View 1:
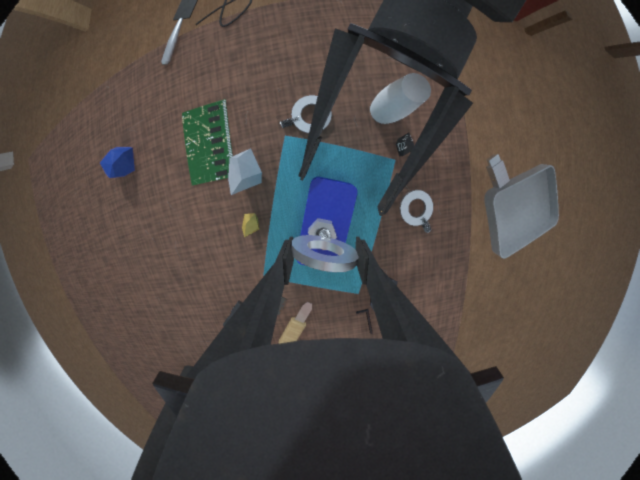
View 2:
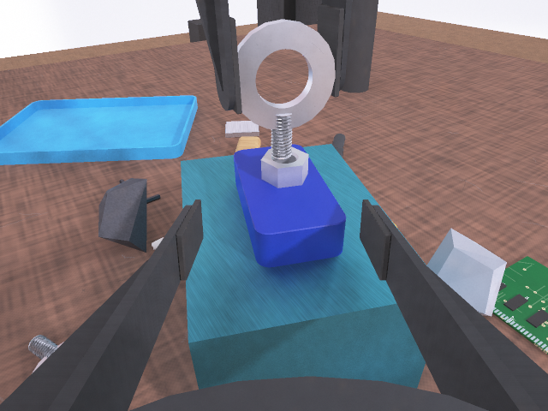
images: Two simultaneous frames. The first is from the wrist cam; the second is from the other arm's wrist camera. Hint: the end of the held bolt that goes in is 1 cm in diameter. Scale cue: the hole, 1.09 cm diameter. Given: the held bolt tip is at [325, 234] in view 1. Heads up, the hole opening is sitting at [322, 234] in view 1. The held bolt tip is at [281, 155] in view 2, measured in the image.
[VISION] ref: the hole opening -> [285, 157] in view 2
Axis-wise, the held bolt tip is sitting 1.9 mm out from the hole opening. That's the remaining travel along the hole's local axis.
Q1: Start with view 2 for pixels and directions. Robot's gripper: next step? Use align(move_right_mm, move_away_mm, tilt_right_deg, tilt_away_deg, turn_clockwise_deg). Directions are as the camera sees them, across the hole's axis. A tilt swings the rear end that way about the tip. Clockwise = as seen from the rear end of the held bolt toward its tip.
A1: align(1.8, 1.6, -2, -1, 0)
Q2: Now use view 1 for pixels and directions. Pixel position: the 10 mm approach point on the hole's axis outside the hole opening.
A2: [322, 238]
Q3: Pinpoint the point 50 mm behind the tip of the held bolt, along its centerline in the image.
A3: [324, 260]
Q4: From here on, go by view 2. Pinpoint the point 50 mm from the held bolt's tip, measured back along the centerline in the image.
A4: [283, 44]
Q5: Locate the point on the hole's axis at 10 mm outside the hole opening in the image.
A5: [284, 138]
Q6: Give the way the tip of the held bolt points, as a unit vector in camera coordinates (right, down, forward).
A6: [-0.01, 0.83, 0.56]
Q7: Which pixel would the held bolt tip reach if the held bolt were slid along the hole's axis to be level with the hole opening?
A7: [281, 158]
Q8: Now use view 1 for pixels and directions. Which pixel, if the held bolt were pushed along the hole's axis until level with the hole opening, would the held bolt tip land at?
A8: [325, 234]
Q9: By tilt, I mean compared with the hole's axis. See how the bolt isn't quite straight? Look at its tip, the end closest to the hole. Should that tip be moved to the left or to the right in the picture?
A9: Left
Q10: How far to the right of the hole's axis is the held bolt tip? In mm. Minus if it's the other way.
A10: 2.3
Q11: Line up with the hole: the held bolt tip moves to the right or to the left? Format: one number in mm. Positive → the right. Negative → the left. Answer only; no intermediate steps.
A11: -2.3
